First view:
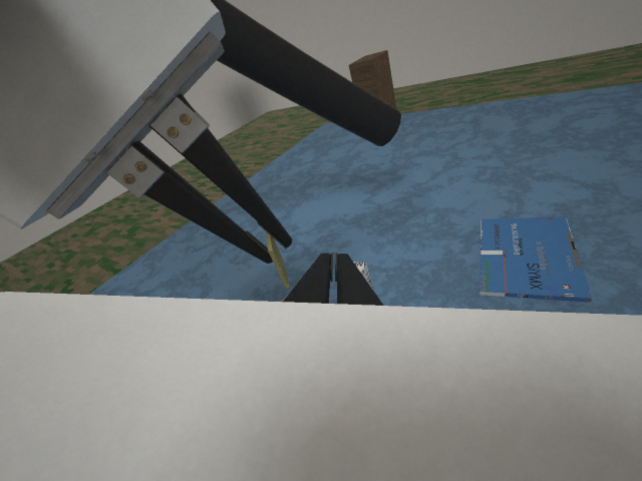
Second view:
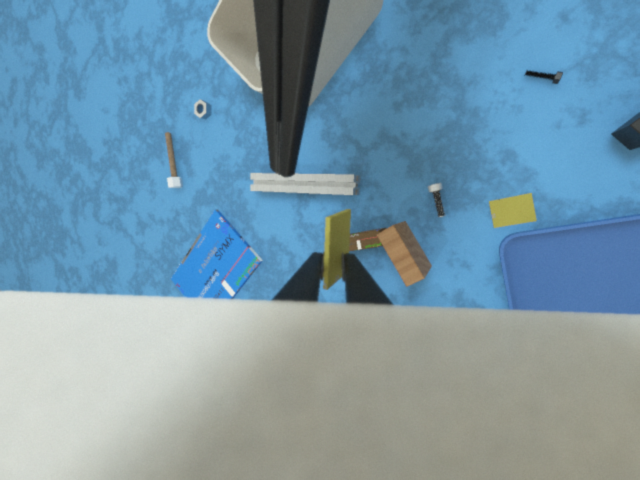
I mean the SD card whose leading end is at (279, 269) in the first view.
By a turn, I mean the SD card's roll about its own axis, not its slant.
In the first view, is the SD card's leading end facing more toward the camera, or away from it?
toward
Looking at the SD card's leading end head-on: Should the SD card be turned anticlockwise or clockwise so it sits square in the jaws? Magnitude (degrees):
23° anticlockwise
